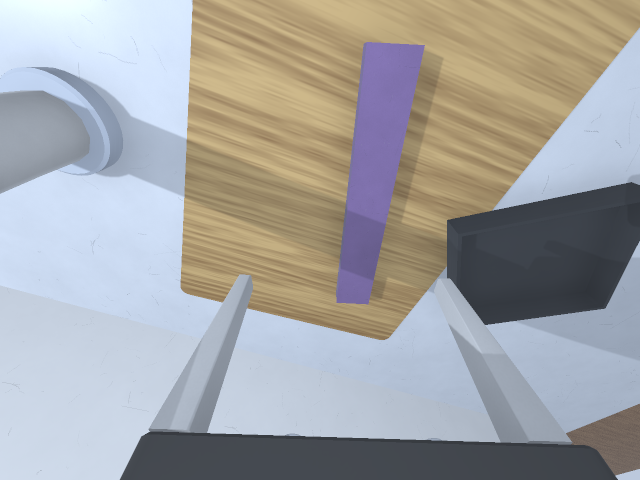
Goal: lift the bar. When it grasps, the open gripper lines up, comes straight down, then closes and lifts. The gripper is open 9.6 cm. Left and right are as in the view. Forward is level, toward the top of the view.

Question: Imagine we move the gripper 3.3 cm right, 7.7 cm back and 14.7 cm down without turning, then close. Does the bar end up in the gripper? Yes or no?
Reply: Yes

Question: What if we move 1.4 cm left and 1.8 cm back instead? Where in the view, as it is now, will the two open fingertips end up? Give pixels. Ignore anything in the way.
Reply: (232, 304) and (402, 307)

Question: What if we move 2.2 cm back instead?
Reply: (257, 309) and (426, 313)
